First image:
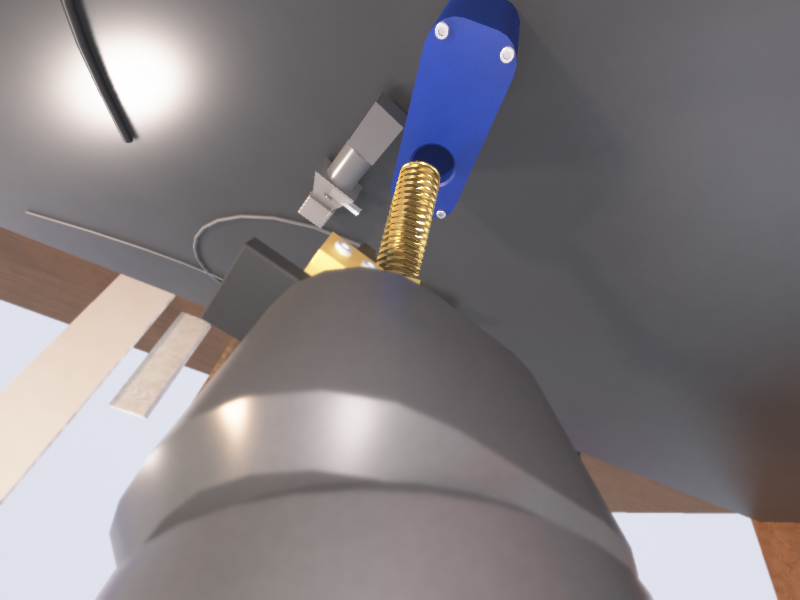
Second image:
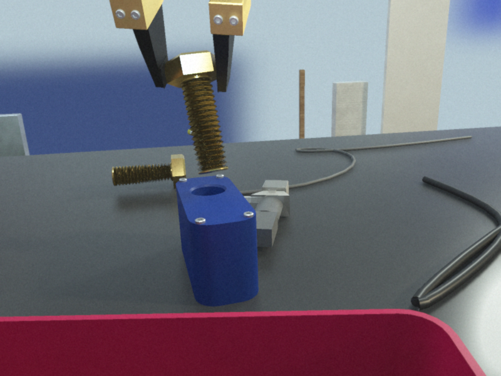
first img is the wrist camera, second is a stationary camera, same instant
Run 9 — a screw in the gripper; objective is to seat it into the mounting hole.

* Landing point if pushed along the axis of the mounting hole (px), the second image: (214, 189)
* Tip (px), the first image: (420, 174)
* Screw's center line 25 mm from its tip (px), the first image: (409, 219)
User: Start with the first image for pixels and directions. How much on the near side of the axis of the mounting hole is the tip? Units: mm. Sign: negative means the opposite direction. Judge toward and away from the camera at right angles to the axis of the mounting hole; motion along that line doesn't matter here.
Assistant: 1.0
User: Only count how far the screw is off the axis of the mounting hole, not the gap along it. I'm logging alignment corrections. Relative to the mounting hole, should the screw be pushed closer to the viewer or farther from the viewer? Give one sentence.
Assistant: It should be pushed farther from the viewer.
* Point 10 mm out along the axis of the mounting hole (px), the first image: (428, 177)
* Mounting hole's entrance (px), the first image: (432, 166)
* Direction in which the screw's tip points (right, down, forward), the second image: [0.19, 0.98, 0.02]
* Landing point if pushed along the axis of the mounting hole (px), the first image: (425, 161)
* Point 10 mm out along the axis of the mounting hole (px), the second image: (206, 174)
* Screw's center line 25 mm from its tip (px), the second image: (206, 132)
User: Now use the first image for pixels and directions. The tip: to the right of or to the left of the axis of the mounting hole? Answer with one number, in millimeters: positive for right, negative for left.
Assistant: -4.2
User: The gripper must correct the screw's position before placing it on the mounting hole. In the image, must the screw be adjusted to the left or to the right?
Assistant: To the right
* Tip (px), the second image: (213, 171)
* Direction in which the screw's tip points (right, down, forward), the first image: [0.22, -0.93, 0.30]
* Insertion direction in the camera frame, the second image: [0.03, 0.95, 0.31]
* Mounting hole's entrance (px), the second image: (208, 189)
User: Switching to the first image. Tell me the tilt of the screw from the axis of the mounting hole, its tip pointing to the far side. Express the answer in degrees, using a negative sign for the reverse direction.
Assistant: -18
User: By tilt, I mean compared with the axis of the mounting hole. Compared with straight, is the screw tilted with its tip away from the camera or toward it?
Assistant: It's tilted with its tip toward the camera.
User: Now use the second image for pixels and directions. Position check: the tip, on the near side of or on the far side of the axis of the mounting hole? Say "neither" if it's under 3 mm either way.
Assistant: neither
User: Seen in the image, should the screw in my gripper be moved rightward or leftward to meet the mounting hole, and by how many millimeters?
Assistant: Leftward, 4.3 mm
